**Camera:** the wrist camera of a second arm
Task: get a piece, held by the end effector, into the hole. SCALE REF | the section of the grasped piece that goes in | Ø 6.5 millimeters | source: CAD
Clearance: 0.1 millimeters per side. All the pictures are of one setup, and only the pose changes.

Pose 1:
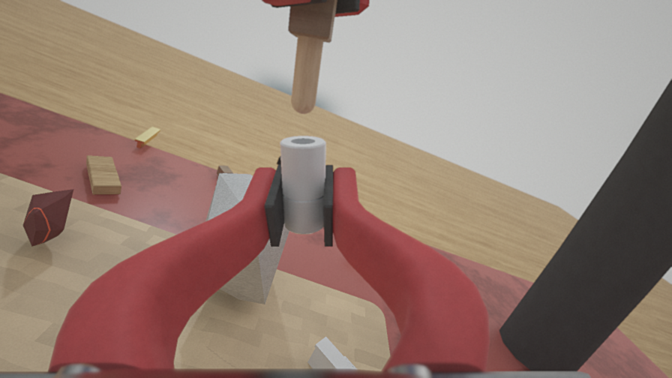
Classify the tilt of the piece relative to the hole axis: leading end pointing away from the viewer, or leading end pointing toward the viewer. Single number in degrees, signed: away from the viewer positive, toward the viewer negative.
-0.9

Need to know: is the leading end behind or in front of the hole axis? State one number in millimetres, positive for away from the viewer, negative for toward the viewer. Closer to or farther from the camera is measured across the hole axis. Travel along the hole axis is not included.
0

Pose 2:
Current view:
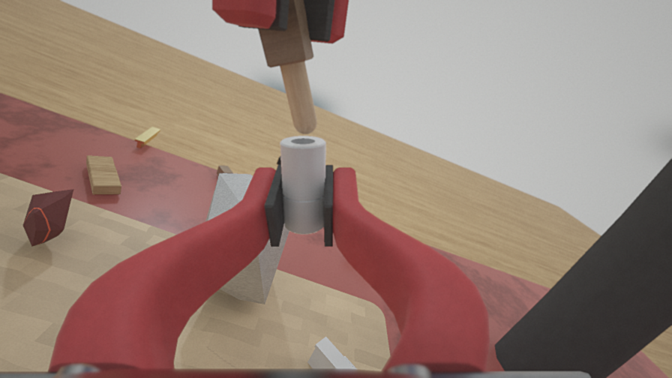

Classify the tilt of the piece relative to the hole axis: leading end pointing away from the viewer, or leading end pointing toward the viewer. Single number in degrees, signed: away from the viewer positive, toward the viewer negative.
1.1

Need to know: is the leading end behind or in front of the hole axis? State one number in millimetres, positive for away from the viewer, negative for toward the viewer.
1

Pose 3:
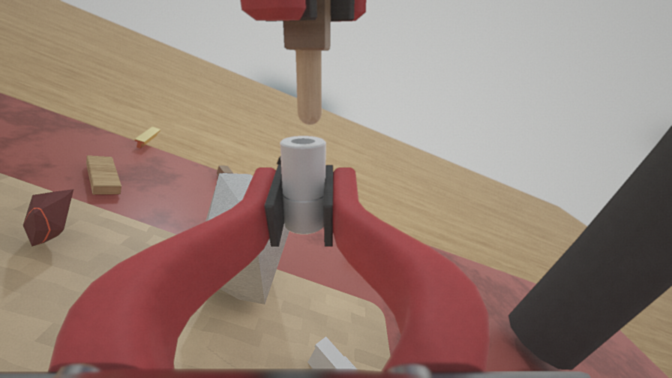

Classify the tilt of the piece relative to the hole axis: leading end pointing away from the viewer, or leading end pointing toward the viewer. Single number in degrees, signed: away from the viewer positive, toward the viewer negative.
0.4

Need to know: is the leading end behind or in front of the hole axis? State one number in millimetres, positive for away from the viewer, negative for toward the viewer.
0
